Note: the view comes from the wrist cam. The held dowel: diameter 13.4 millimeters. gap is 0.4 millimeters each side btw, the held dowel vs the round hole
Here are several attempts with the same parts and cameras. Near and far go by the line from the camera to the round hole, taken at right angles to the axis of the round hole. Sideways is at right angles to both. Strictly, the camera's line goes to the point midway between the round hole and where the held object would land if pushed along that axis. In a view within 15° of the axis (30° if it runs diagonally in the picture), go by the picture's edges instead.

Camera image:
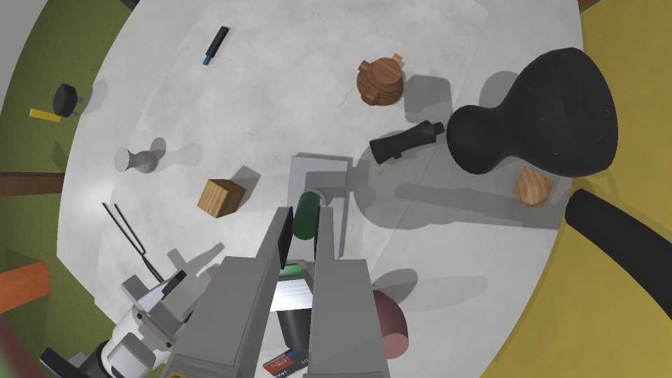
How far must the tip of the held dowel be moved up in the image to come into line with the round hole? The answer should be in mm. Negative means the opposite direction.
-2.5

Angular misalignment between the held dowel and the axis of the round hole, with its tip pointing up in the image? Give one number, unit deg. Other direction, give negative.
18
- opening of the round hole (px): (312, 202)
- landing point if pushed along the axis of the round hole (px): (312, 198)

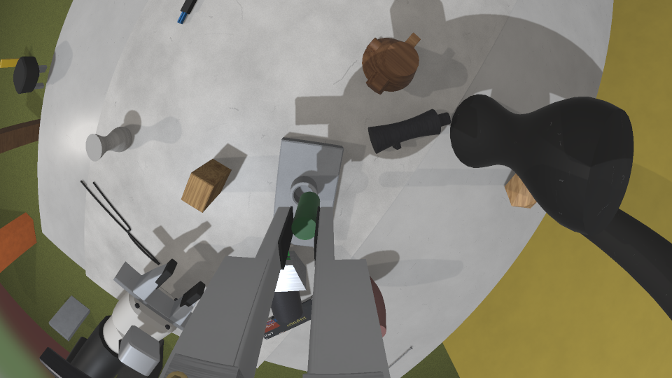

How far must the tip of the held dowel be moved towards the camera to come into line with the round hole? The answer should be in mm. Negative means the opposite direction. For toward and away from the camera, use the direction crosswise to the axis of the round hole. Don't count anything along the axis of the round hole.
-2.1
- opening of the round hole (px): (303, 195)
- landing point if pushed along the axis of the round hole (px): (309, 193)

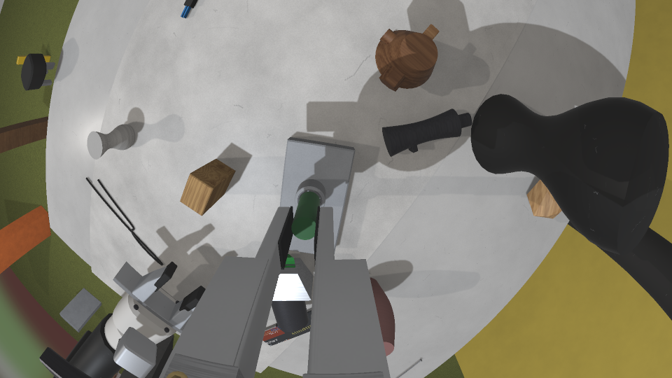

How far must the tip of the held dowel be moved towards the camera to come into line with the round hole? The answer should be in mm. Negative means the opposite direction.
0.0

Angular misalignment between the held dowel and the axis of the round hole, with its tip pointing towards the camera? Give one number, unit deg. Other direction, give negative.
0
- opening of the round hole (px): (309, 201)
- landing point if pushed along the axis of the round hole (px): (309, 201)

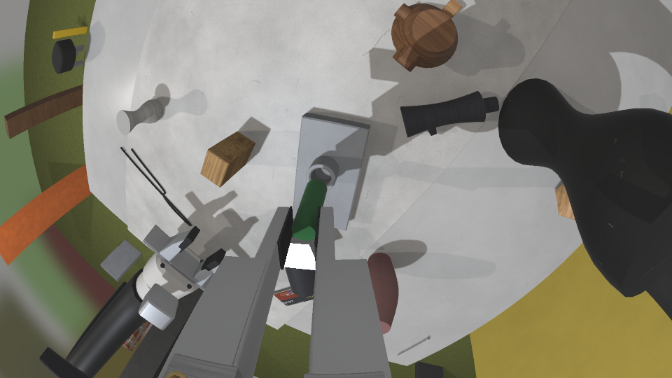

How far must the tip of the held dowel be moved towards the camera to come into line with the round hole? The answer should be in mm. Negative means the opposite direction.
1.6

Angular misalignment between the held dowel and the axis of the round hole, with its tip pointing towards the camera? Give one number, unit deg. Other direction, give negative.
8
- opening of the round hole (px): (320, 178)
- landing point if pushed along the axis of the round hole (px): (320, 180)

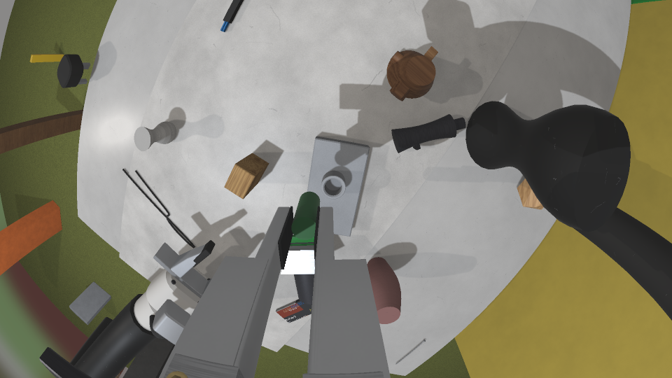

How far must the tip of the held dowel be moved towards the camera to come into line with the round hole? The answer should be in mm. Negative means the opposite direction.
-2.6

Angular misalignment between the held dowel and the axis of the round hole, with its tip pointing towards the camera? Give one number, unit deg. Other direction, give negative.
-1
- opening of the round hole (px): (333, 187)
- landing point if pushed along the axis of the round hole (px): (315, 181)

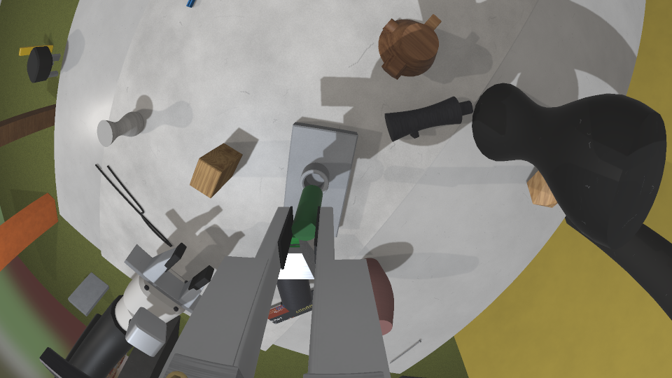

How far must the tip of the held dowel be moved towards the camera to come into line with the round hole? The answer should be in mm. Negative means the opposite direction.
2.2

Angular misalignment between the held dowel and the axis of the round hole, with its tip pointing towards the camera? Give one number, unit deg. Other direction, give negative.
6
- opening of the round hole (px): (313, 183)
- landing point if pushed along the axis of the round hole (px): (313, 186)

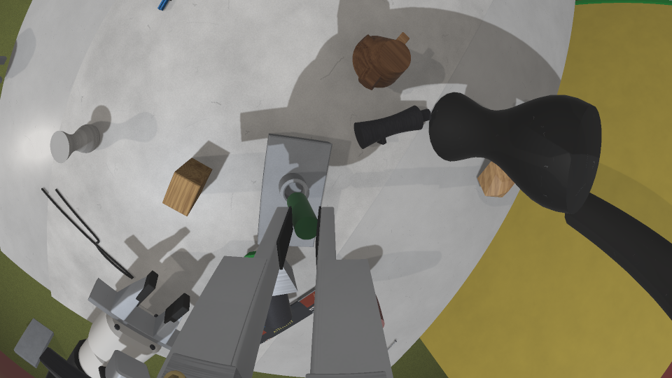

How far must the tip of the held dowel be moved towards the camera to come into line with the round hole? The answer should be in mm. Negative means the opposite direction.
2.4

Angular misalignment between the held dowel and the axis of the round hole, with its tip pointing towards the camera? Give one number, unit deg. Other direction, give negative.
0
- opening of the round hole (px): (294, 193)
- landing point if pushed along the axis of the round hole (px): (295, 196)

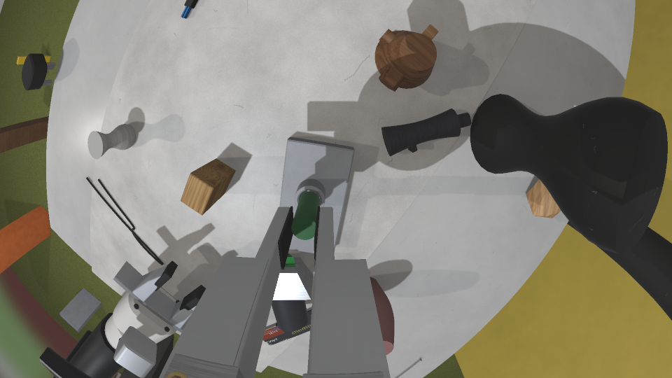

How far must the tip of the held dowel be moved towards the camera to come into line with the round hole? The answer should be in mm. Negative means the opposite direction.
-0.1

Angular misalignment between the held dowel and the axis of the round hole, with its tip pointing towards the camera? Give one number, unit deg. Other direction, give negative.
0
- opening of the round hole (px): (309, 200)
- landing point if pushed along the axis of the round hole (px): (309, 200)
